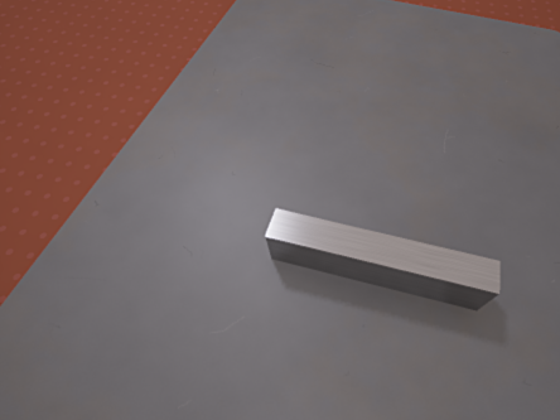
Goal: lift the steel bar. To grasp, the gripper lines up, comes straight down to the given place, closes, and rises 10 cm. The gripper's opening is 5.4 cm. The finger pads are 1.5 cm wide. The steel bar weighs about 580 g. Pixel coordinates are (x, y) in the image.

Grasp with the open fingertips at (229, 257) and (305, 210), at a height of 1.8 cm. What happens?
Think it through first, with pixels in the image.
Way in: clear.
The fingers overlap it by 1.3 cm from their tips.
They meet a corner or a slope.
That's too steep for friction to hold.
Answer: It slips out as the fingers close.
